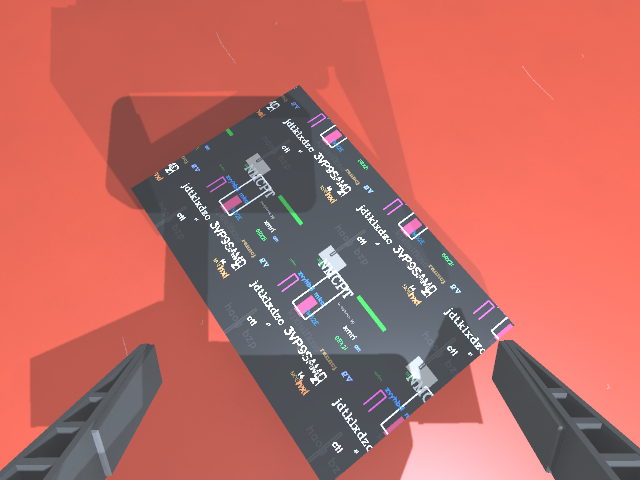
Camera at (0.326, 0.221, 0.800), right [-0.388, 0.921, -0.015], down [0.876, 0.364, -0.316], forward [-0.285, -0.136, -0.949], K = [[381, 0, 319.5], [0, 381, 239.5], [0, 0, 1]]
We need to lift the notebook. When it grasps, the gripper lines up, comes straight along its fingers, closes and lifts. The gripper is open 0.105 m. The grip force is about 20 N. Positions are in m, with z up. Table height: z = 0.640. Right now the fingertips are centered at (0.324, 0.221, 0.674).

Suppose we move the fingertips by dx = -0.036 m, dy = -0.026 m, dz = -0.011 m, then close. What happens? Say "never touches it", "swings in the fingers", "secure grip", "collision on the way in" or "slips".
never touches it

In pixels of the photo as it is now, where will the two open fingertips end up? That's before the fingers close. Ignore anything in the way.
(161, 243) and (439, 239)

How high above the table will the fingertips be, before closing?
0.023 m

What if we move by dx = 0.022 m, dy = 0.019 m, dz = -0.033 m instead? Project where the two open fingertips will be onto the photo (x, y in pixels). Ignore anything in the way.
(210, 443) and (493, 441)

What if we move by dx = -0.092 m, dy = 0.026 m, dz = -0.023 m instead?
(342, 182) and (588, 178)
